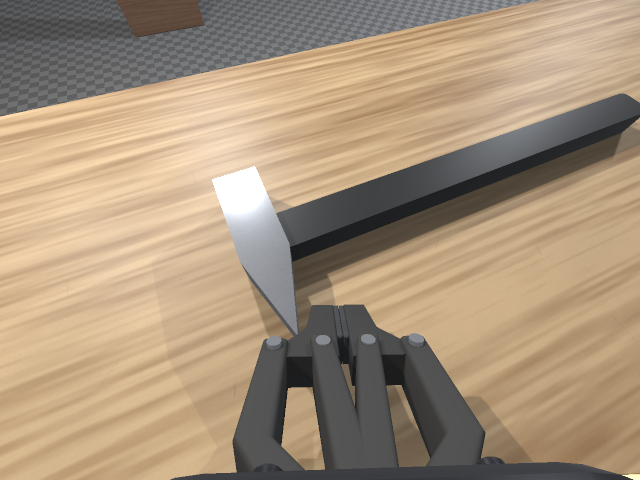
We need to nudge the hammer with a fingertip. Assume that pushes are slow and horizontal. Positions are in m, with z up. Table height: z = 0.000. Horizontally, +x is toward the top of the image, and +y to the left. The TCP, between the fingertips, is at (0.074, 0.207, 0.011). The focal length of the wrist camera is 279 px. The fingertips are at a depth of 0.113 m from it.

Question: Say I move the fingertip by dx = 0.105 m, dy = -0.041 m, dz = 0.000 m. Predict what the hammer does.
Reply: It slides, and turns counterclockwise by about 65° (seen from above).
